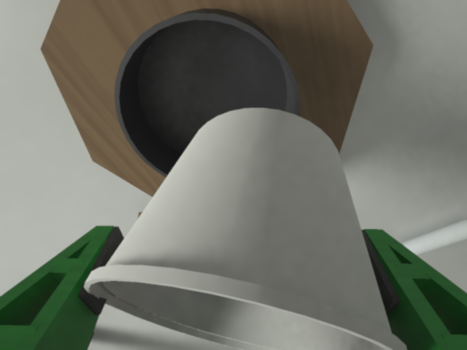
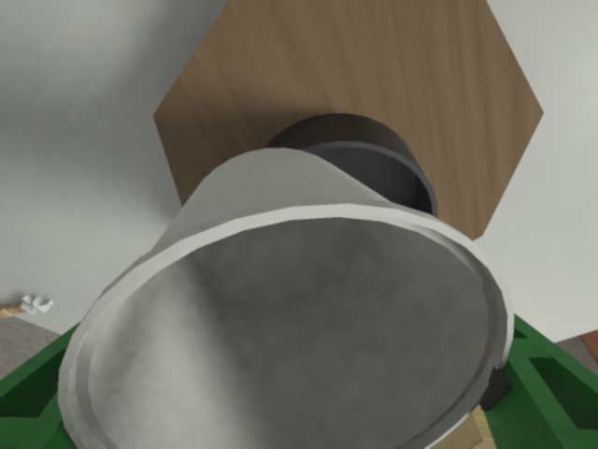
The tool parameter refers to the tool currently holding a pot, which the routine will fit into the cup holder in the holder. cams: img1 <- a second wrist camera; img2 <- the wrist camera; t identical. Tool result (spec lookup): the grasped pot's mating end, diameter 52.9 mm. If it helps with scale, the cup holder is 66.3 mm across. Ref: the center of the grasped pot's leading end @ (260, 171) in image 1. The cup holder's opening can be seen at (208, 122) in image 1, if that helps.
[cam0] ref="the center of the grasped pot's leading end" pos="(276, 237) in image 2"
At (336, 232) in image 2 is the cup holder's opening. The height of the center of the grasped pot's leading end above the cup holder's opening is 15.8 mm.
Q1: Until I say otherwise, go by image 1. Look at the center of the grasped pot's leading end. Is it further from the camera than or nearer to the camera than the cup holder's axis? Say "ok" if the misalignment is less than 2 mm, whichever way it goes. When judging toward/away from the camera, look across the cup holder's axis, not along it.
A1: Further

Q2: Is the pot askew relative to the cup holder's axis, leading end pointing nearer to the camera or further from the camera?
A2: Nearer

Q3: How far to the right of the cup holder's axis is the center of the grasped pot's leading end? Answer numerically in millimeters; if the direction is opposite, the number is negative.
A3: 20.3

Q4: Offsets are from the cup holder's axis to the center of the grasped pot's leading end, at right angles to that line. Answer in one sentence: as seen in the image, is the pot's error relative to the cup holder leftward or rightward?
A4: Its error is rightward.

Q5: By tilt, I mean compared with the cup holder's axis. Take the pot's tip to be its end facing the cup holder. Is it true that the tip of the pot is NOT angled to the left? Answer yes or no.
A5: yes

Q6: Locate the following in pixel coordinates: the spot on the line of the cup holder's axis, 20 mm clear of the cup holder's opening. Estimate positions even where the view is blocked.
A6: (201, 150)

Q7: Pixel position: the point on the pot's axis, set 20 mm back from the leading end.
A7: (252, 219)

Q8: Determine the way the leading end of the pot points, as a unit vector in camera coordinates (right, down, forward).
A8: [0.20, -0.74, 0.64]

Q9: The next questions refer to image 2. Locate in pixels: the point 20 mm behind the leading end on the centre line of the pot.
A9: (285, 279)

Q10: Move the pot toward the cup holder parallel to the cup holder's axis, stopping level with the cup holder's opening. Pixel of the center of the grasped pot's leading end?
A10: (280, 205)

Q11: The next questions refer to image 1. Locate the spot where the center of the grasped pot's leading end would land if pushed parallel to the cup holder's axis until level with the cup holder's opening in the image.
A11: (258, 148)

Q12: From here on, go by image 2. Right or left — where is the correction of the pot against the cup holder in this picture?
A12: Right

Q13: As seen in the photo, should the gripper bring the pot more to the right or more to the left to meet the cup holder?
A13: It should bring it more to the right.
